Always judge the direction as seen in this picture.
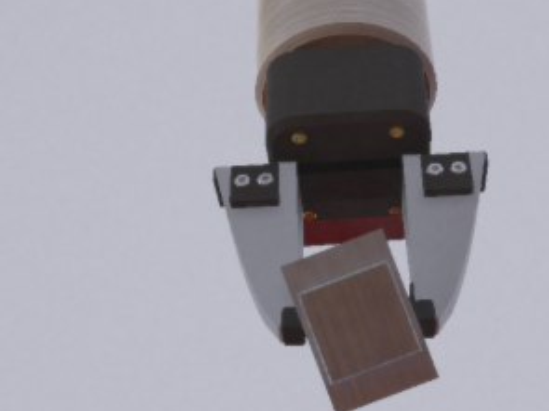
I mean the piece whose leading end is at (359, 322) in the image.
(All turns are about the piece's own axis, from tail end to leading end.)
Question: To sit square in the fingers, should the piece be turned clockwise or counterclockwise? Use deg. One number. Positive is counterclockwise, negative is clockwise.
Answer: -17.6
